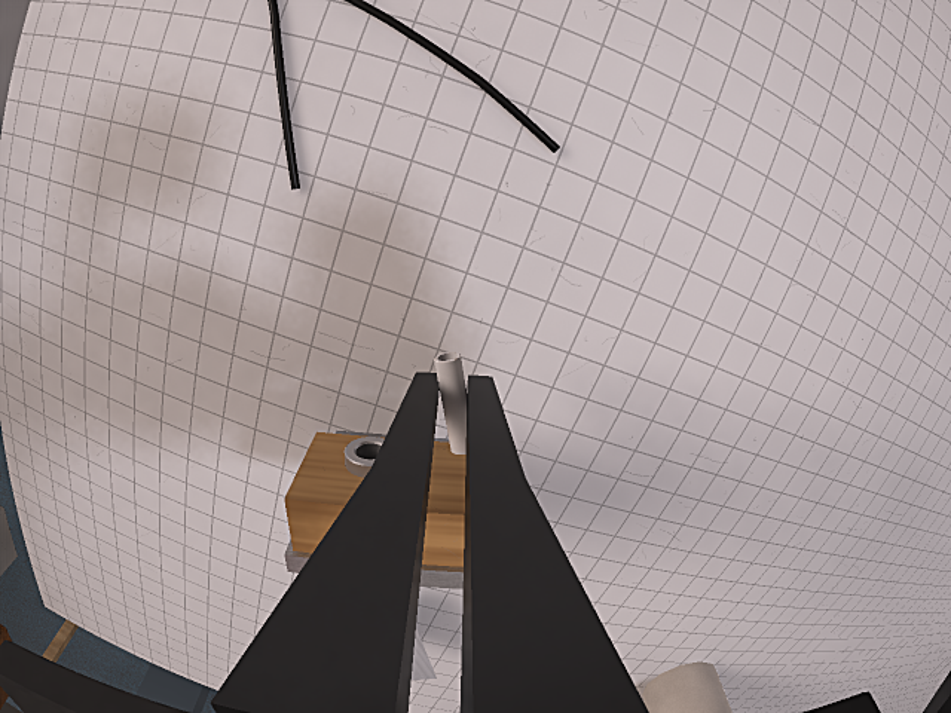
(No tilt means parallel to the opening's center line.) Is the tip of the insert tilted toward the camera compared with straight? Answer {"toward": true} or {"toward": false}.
{"toward": true}

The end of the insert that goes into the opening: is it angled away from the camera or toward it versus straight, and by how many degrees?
Toward the camera, 3°

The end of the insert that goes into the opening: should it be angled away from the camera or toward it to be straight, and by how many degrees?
Away from the camera, 3°

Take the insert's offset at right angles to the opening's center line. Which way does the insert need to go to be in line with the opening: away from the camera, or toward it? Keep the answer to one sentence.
It needs to go away from the camera.

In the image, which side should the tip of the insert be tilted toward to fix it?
Left

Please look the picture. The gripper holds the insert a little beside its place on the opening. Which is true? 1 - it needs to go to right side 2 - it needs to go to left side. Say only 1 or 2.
2

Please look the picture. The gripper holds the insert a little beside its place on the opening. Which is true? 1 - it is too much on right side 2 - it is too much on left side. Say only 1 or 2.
1
